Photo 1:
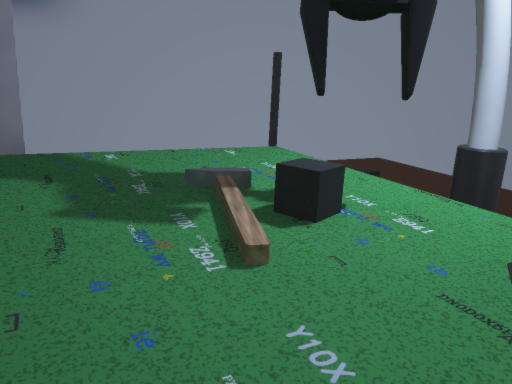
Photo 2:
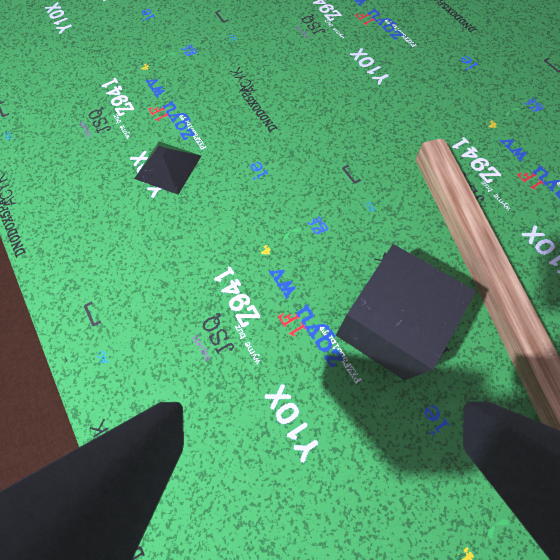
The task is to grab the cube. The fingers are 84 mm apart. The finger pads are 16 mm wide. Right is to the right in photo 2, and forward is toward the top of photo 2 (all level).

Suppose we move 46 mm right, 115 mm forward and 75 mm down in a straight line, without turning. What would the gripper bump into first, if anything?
Nothing
